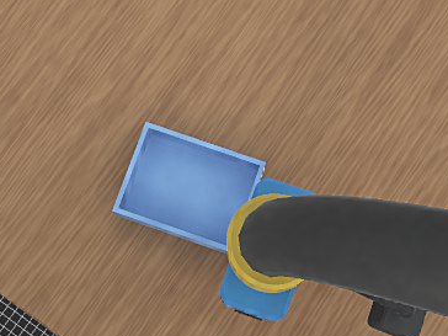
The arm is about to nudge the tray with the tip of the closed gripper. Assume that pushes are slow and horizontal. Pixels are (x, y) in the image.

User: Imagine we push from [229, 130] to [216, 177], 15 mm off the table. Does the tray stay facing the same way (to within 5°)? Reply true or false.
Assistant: false
